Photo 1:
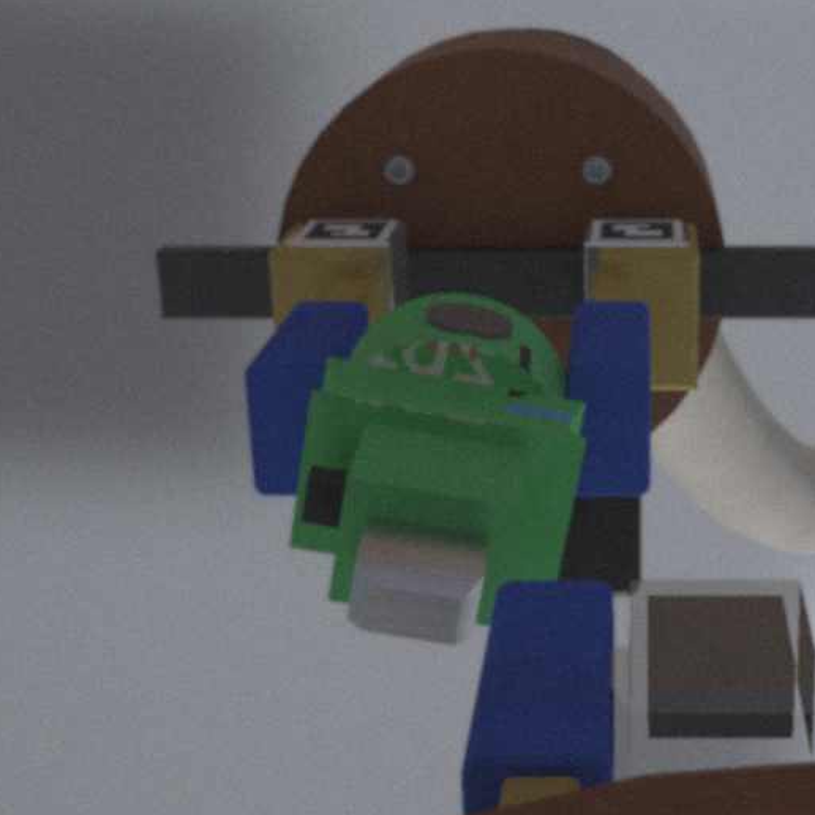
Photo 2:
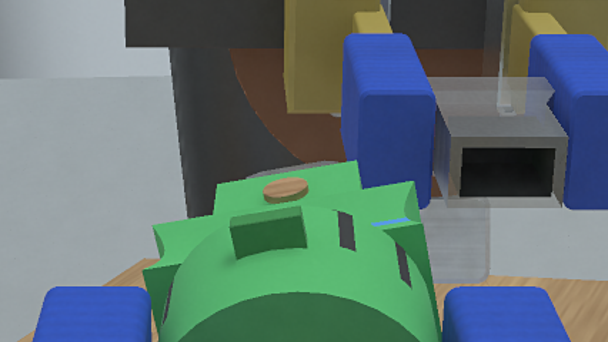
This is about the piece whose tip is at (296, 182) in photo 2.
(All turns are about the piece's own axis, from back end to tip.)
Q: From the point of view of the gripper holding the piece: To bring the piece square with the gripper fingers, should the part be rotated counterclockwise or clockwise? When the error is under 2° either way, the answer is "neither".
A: clockwise
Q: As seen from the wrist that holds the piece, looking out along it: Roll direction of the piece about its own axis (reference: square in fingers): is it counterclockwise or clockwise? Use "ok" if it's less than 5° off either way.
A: counterclockwise
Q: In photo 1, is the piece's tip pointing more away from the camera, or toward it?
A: toward
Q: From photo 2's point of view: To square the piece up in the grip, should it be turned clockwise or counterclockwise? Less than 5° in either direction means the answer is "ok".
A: clockwise
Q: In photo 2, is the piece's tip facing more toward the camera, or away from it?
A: away
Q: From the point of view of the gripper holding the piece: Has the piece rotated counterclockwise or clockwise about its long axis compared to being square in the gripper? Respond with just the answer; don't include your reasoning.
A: counterclockwise
